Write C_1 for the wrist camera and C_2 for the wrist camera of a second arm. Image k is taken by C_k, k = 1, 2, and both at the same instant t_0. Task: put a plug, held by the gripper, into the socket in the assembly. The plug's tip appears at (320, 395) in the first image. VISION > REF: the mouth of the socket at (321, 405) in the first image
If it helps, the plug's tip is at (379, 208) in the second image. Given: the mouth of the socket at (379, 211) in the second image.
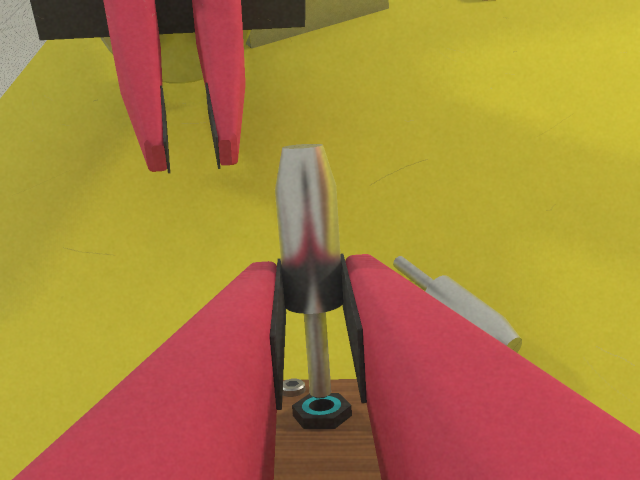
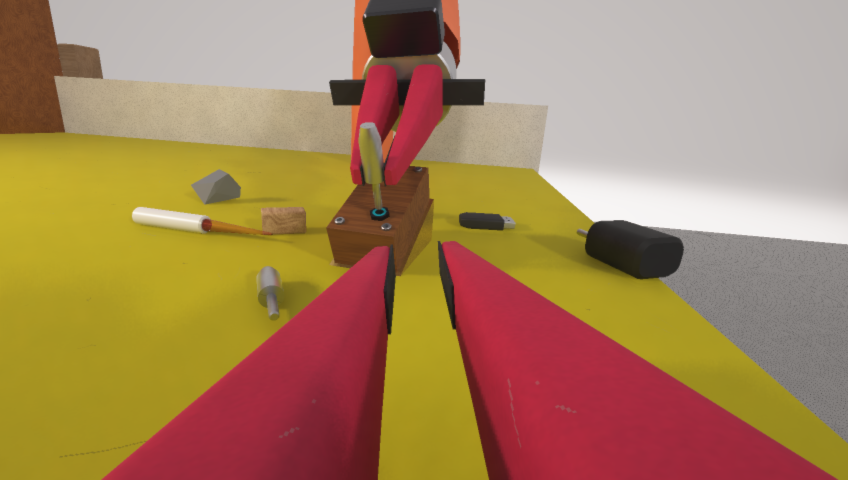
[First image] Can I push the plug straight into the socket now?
Yes. It's lined up and straight, so slide it straight in.
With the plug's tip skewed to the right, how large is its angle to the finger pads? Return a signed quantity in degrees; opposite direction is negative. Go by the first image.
0
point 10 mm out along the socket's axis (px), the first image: (317, 355)
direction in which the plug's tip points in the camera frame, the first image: [0.06, 0.96, 0.26]
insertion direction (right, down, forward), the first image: [0.07, 0.96, 0.26]
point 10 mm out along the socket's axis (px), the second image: (377, 196)
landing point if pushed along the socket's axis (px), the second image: (379, 211)
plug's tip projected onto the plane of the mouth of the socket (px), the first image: (321, 405)
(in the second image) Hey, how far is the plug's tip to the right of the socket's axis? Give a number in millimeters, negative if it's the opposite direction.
0.1
